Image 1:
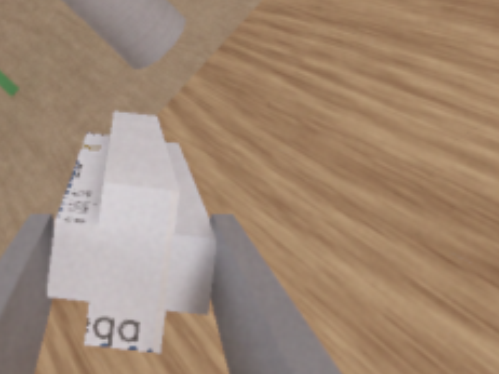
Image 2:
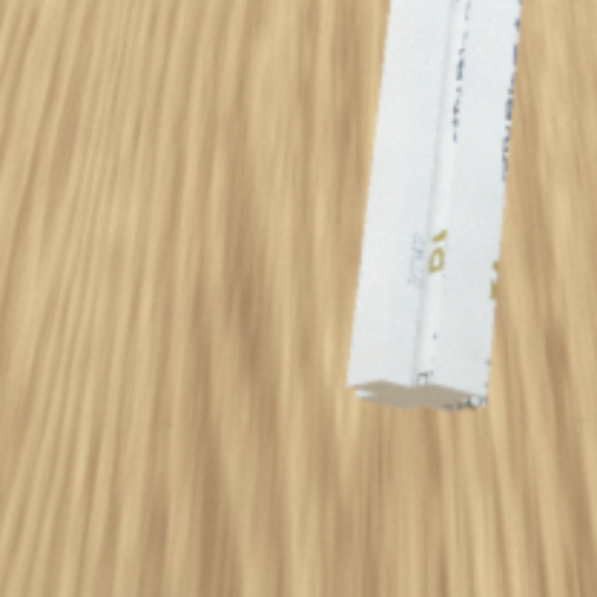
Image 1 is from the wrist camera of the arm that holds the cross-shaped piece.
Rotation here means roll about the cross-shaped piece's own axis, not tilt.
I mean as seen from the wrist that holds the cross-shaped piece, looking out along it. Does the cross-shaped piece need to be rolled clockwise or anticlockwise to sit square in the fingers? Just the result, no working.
anticlockwise
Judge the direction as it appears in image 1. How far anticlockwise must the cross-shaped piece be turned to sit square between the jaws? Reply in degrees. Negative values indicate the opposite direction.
+7
